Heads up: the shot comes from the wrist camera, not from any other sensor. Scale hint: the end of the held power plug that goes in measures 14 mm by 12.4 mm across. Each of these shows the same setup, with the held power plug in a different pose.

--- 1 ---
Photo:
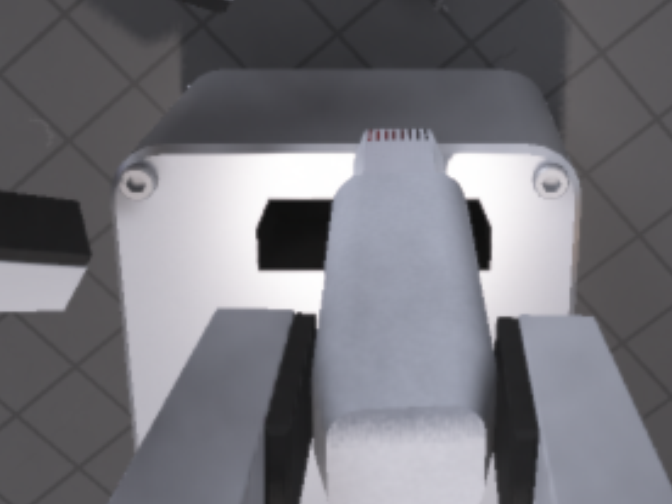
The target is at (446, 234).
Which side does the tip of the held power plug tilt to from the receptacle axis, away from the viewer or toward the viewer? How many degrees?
3.4° toward

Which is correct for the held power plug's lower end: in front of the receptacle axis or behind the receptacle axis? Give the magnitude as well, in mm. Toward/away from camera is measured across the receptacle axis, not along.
13.2 mm in front

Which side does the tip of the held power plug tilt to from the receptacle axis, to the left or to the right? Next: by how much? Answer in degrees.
2.8° left

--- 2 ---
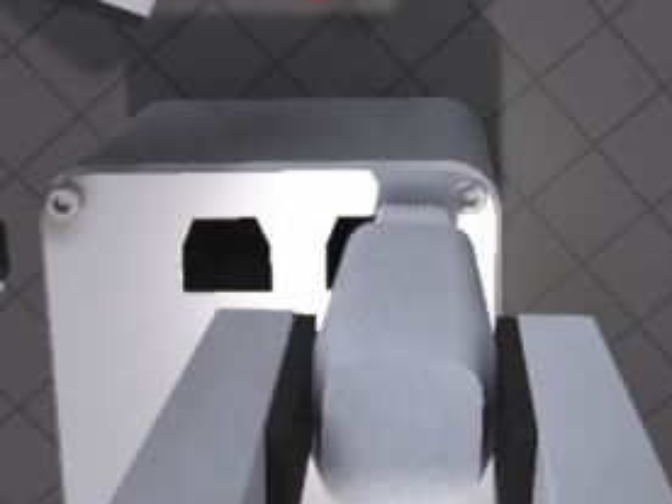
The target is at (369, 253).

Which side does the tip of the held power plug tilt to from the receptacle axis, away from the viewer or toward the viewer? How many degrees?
9.3° away

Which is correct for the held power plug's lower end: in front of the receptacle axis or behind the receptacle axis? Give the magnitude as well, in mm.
4.5 mm in front

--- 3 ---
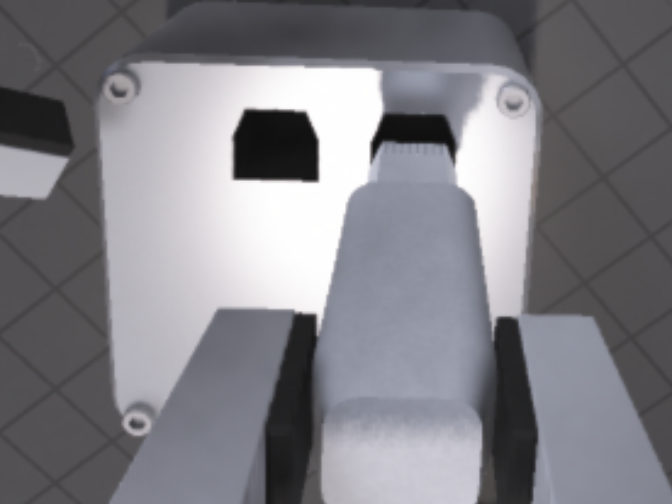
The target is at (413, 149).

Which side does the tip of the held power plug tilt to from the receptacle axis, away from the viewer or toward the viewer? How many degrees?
0.0°

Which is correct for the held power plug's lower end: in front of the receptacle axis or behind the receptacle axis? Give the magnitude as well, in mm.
0.0 mm

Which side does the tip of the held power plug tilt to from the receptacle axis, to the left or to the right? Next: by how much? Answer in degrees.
0.0°

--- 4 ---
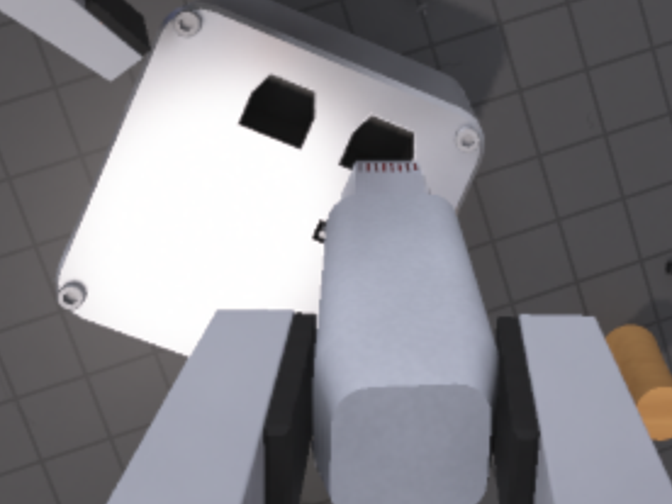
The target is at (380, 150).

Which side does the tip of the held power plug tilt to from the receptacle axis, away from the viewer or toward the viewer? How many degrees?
3.0° toward

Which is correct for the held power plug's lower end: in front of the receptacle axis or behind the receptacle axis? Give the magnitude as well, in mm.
6.7 mm in front

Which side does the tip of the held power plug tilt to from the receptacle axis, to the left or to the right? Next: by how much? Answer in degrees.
2.0° left

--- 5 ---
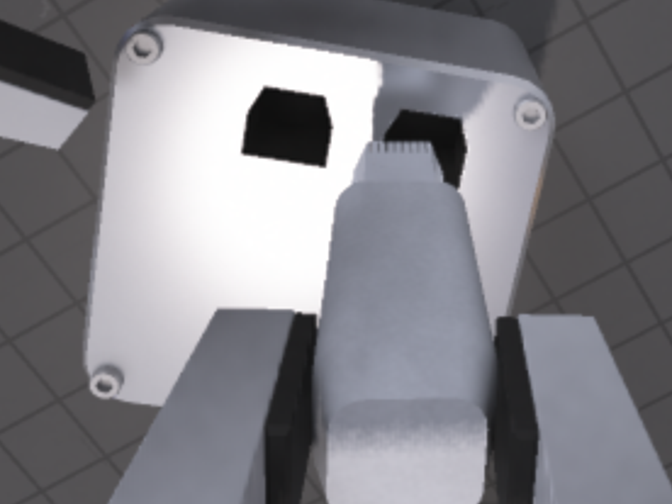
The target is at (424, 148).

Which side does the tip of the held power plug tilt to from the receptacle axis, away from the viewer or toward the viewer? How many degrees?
0.3° toward

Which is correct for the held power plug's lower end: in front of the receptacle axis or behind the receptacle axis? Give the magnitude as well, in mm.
0.5 mm in front

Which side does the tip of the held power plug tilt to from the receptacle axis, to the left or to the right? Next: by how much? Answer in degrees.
2.4° left

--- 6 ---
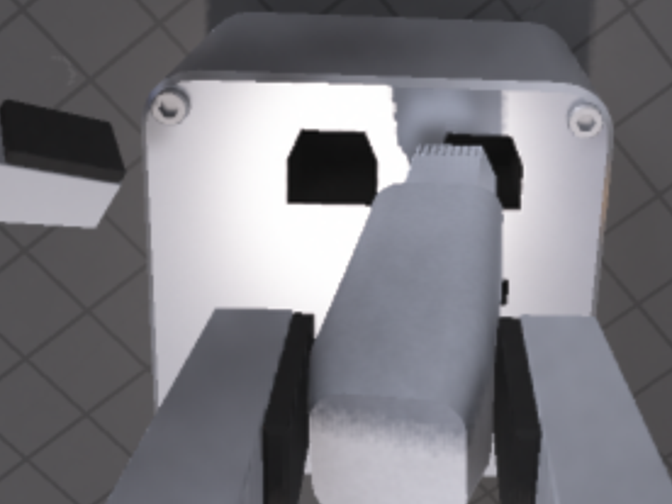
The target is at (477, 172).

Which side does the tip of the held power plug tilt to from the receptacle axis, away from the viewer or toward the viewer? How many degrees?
1.1° away

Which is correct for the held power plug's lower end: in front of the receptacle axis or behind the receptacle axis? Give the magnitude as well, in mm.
0.8 mm in front

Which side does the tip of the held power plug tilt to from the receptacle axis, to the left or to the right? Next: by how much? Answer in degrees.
7.6° right

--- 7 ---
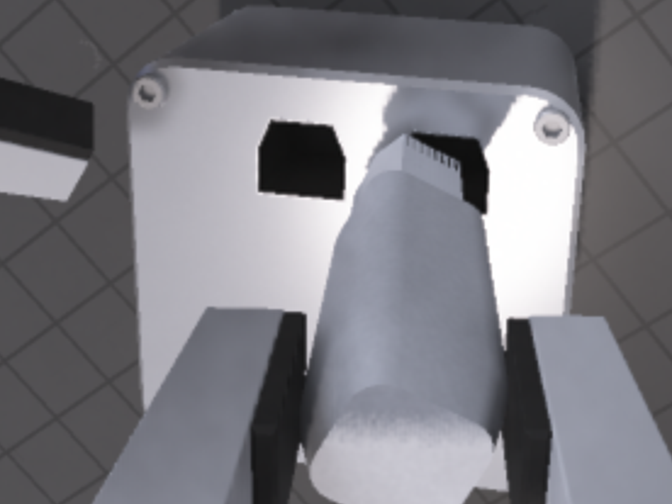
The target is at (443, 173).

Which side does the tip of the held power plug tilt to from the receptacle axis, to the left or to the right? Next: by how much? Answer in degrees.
8.2° left

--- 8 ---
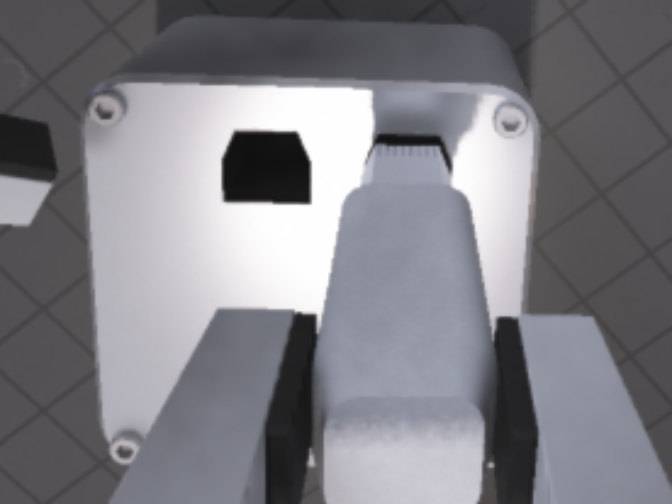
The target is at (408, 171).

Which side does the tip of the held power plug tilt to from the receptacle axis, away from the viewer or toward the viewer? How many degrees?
0.5° away

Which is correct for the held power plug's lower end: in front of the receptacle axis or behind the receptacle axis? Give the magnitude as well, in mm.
1.7 mm in front

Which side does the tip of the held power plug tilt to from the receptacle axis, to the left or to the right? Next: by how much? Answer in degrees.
1.0° left
